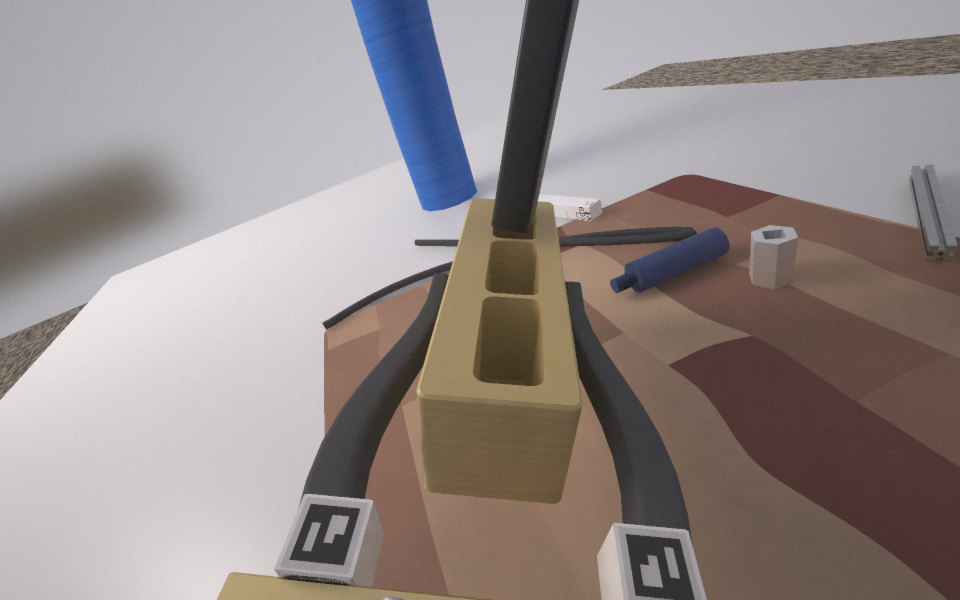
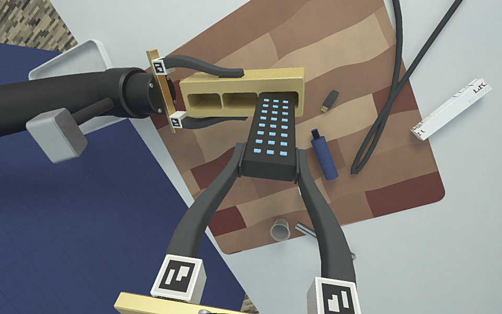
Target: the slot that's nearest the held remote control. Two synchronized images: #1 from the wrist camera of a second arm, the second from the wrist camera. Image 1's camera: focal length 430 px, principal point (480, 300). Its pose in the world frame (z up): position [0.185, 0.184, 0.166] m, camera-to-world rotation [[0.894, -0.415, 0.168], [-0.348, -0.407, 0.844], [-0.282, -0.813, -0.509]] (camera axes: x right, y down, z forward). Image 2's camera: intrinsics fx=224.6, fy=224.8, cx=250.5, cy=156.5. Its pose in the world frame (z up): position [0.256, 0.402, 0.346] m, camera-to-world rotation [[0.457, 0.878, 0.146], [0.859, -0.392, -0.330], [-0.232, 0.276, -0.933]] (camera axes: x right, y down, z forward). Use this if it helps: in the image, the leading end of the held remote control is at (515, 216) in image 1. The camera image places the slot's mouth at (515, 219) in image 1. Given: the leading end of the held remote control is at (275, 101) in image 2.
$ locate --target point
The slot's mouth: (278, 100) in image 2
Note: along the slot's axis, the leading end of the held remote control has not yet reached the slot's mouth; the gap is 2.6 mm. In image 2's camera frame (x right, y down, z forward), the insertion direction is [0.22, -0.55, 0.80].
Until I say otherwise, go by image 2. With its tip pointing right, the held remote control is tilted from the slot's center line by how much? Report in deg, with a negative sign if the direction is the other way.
-6
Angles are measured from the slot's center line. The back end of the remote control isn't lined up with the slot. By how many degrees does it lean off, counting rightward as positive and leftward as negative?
+6°
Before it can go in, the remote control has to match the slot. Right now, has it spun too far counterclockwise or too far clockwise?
clockwise
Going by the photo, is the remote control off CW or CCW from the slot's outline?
It's off 8° CW.
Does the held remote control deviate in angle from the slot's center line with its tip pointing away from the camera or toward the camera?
toward
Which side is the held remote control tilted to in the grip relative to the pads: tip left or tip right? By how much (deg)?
0 degrees
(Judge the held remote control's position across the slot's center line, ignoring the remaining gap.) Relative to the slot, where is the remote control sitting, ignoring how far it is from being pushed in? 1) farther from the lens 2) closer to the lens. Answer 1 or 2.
1
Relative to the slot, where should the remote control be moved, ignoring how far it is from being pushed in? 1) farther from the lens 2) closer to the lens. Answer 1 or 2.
2
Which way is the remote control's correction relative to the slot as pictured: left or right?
Right
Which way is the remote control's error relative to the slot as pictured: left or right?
Left
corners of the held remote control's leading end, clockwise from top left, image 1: (505, 202), (536, 208), (526, 234), (490, 226)
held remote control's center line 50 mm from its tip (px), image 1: (535, 103)
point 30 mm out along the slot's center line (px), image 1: (519, 157)
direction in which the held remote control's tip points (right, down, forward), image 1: [-0.13, 0.86, 0.50]
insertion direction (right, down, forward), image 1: [-0.02, 0.83, 0.56]
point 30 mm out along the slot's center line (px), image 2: (275, 111)
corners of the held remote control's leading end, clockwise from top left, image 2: (258, 92), (294, 95), (292, 109), (258, 106)
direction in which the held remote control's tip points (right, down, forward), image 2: [0.13, -0.64, 0.76]
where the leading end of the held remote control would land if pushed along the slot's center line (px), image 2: (276, 100)
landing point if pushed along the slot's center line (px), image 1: (514, 221)
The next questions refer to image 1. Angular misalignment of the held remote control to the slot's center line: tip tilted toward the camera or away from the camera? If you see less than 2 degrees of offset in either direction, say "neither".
toward
